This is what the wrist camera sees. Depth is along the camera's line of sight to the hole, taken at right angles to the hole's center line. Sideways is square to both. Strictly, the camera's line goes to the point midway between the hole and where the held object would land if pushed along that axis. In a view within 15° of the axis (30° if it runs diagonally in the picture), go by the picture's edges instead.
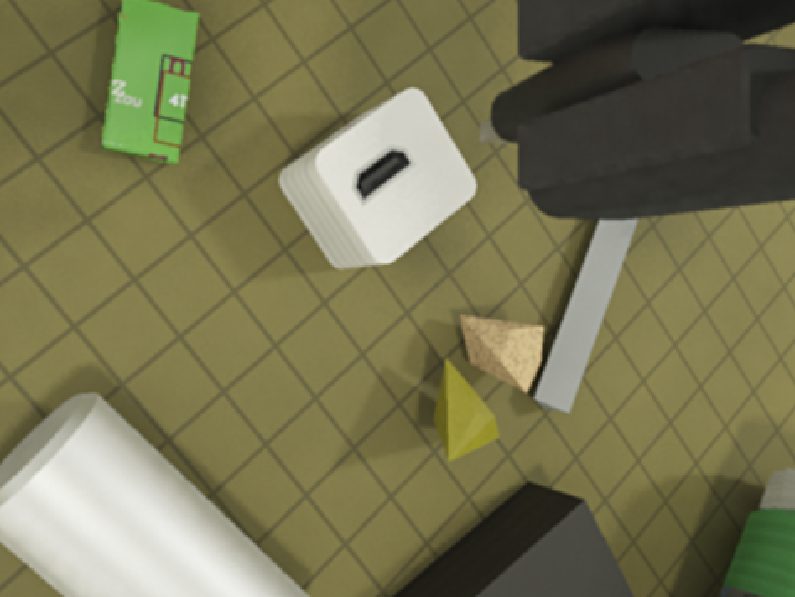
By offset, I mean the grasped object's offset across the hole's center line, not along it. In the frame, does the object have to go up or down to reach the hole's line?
It has to go up in the frame.

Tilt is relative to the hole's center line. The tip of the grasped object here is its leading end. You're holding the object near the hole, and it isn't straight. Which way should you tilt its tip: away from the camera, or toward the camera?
toward

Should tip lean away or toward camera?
toward

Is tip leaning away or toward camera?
away

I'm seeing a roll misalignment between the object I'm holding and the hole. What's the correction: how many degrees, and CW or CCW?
36° CCW

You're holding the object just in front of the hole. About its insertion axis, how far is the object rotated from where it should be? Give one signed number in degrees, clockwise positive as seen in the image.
+36°

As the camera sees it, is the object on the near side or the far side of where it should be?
the far side

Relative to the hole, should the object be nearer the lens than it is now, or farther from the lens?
Nearer
